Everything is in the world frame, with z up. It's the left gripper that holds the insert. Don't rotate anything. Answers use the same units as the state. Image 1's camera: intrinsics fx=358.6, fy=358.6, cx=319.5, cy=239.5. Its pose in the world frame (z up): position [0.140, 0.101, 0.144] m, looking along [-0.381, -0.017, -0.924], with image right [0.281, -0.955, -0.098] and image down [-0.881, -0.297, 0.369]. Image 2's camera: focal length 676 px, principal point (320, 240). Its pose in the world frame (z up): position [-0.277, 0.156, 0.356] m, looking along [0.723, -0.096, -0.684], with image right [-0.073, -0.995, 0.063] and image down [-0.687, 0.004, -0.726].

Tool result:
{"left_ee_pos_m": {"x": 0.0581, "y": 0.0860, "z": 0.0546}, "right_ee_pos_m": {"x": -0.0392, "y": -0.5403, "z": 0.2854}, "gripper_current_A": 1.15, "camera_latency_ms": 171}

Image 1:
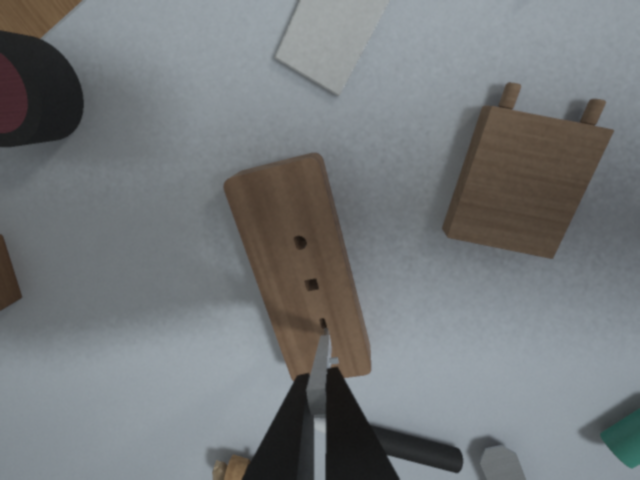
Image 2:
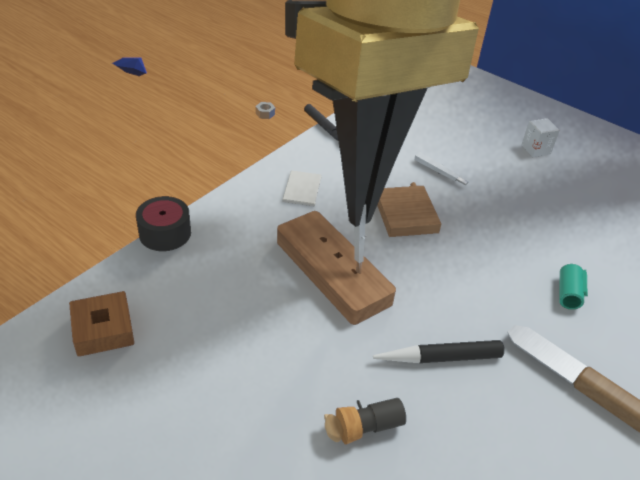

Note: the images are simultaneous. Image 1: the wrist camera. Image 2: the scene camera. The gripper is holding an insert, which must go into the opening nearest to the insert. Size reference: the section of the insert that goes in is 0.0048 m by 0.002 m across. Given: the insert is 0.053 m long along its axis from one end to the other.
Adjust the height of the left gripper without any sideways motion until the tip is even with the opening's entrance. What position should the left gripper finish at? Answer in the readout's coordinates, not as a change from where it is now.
{"x": 0.0581, "y": 0.0860, "z": 0.0528}
